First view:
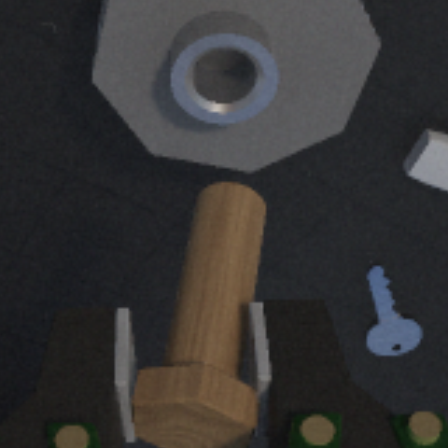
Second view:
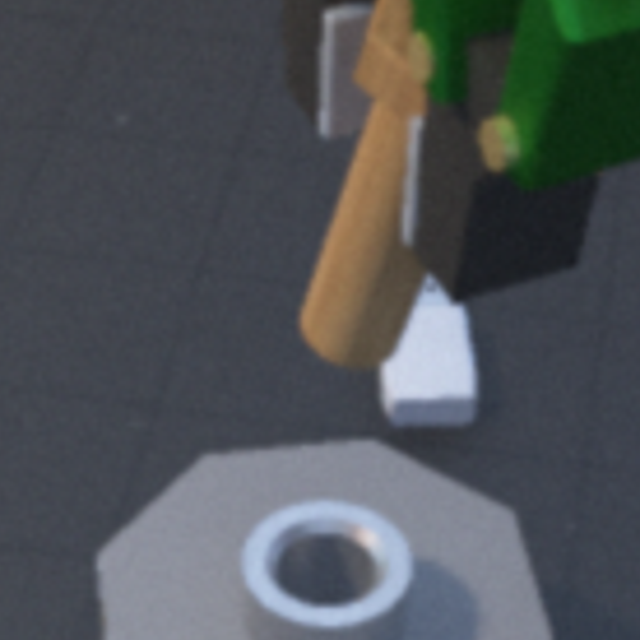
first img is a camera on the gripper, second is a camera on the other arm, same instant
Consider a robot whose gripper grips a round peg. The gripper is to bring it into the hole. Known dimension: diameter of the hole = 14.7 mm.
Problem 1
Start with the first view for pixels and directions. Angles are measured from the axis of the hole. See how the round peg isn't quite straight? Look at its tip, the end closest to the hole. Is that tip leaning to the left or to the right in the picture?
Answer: Right
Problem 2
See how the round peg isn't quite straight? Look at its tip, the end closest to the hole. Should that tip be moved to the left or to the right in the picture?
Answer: Left
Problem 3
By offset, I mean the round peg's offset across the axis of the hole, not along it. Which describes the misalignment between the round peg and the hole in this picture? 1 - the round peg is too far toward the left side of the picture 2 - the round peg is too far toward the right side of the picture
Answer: 1
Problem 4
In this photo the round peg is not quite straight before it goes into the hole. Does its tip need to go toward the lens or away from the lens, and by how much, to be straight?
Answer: Away from the lens, 7.3°
